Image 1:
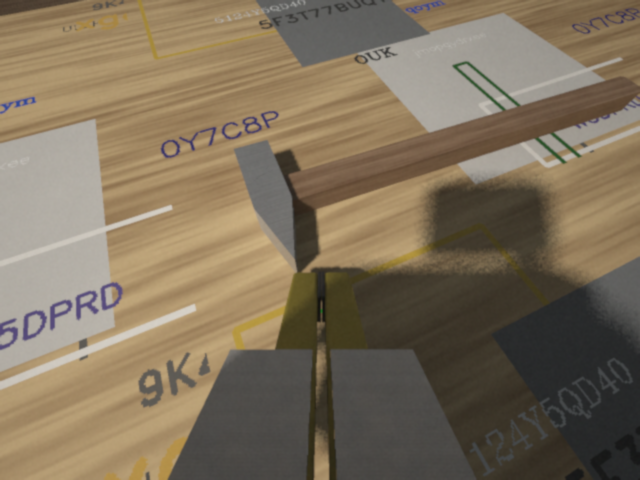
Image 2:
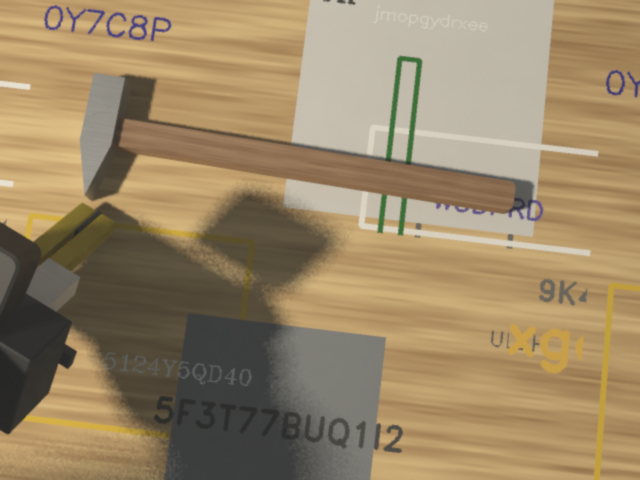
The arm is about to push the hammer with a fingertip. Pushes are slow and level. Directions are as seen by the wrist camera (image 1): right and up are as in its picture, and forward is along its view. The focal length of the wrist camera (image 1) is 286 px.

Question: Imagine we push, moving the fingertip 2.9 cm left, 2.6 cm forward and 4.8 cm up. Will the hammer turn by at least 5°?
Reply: Yes.

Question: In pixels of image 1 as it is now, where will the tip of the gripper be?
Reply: (270, 190)

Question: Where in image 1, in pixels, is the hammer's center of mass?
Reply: (309, 184)
